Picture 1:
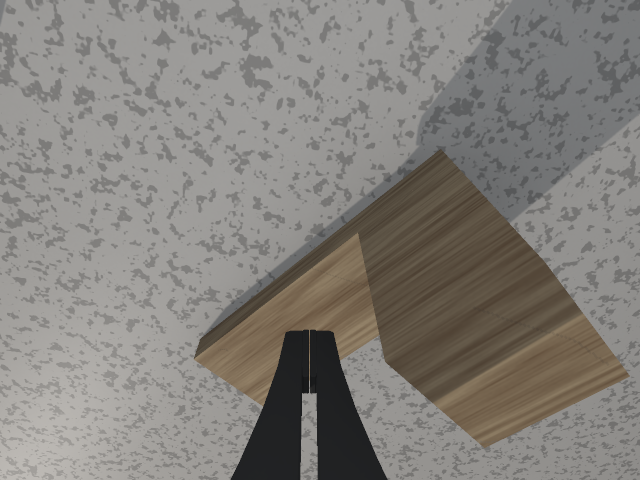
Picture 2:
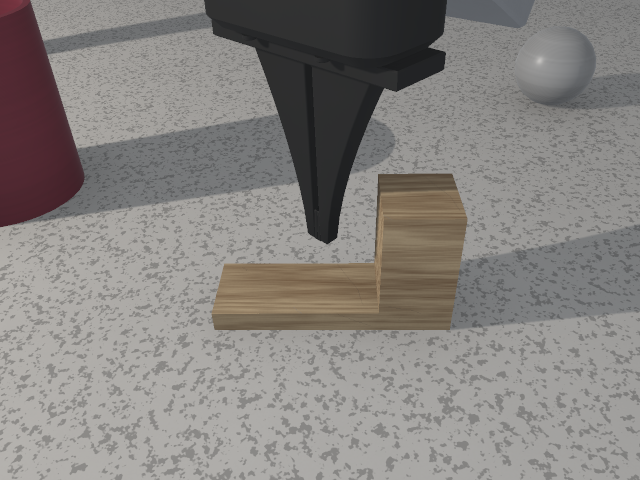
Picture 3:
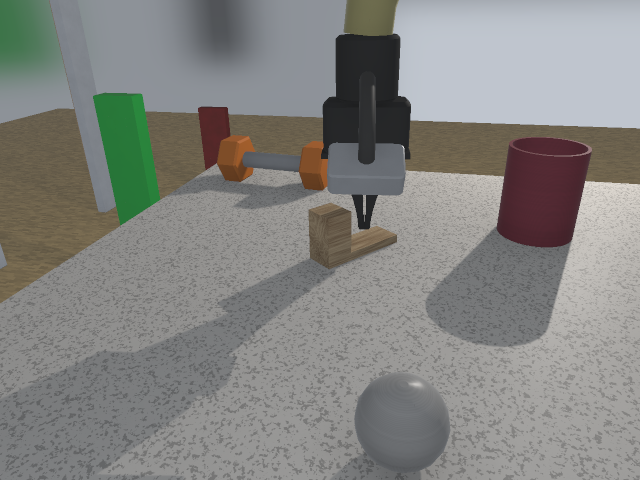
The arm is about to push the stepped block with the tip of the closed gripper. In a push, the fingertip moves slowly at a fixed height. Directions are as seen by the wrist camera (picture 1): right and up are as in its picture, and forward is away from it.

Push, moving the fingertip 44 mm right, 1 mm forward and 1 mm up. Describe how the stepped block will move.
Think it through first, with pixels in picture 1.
The push goes from (309, 337) to (486, 334).
In picture 1, it goes mostly right.
The center of mass is at (406, 293). Projected to the push's height, it's at (411, 310).
The push's line passes below the center of mass.
Pushing right, below the center of mass, turns it counterclockwise.
Answer: It slides, and turns counterclockwise by about 20° (seen from above).
